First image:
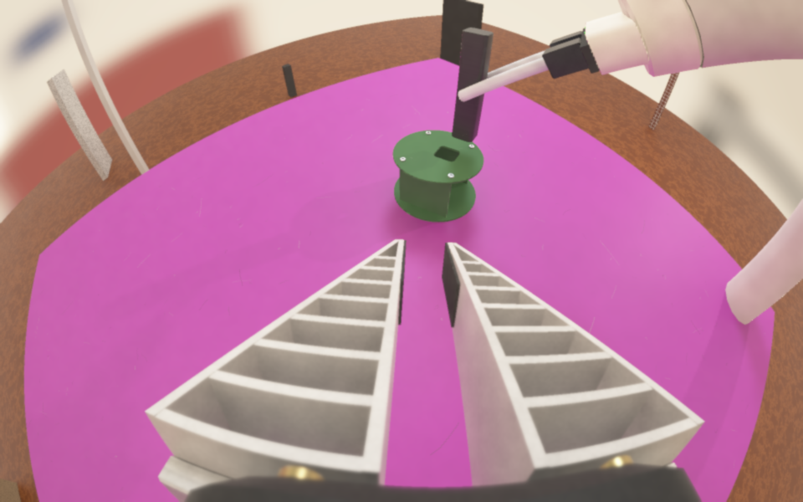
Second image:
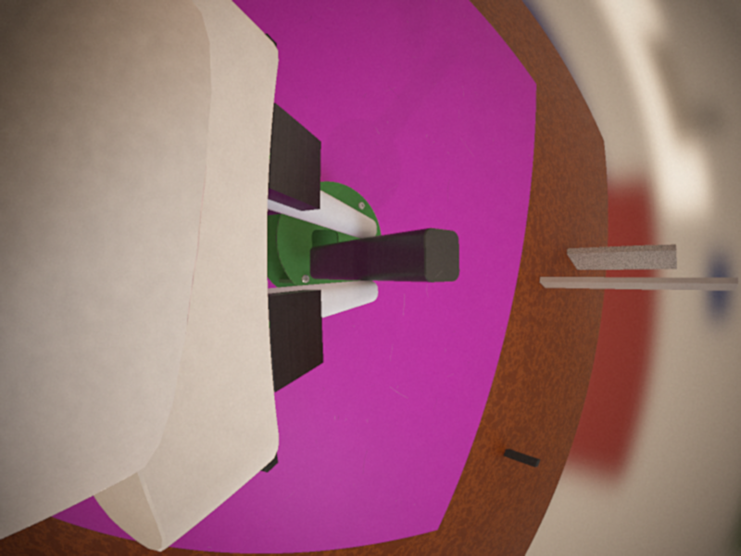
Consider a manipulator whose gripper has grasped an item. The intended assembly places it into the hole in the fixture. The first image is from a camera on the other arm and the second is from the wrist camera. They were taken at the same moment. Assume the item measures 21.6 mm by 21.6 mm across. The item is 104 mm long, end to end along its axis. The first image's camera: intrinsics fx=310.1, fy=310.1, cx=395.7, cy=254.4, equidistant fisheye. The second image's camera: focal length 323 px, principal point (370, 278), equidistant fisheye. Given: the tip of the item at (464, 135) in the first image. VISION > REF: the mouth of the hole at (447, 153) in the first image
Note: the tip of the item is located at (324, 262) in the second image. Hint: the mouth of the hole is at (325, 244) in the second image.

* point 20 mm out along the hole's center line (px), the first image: (449, 136)
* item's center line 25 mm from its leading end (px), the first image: (467, 113)
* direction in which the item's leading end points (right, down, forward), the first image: [0.01, 0.59, 0.81]
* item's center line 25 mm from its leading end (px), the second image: (343, 261)
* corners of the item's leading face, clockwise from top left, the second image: (310, 246), (337, 247), (337, 277), (310, 278)
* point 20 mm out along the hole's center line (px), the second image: (339, 242)
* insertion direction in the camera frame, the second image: [-0.58, 0.00, 0.81]
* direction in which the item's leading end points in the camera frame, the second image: [-0.58, -0.01, 0.81]
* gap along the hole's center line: 18.1 mm
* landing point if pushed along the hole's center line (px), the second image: (312, 263)
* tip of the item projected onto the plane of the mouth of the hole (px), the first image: (462, 150)
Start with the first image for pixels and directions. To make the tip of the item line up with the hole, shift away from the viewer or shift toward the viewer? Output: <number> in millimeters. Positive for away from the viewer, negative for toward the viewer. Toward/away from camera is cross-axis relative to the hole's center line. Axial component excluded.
-10.0
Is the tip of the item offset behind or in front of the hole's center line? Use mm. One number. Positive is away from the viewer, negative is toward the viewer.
+10.0
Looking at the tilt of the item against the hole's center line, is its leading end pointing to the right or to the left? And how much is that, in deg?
0.4° left
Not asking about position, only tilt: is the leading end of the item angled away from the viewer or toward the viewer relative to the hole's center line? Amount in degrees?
0.3° toward
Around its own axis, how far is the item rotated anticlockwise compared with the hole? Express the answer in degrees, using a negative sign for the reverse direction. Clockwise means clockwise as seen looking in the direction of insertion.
-0.8
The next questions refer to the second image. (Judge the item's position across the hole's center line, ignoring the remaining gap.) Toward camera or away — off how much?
12.6 mm toward the camera.
